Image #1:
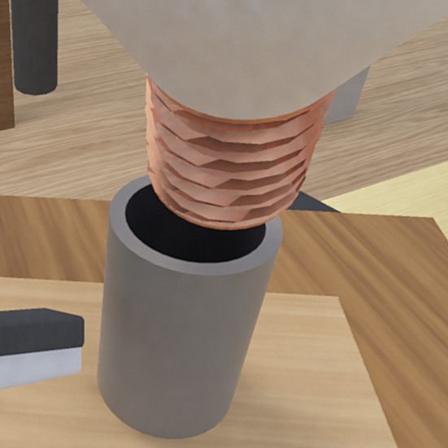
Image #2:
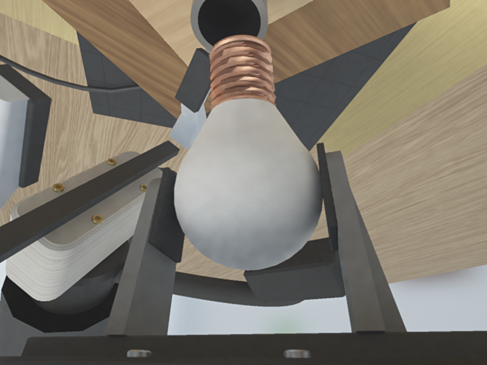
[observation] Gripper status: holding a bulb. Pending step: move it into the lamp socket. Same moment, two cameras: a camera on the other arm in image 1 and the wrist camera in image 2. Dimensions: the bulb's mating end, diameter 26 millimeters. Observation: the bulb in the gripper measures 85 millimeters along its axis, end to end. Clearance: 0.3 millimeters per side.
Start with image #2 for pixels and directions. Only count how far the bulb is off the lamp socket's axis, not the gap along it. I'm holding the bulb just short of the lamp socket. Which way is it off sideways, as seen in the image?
Right.
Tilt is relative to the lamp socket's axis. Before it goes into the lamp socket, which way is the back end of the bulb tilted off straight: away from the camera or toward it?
The back end is tilted 19.1° away from the camera.
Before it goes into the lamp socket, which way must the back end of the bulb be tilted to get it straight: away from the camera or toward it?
The back end must be tilted 19.1° toward the camera.
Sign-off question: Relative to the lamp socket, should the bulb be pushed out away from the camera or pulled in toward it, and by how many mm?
In toward the camera, 3.5 mm
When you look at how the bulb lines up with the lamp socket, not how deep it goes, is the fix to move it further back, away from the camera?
No
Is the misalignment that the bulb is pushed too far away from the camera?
Yes
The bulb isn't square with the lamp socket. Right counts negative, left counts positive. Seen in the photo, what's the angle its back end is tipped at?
-4.6°
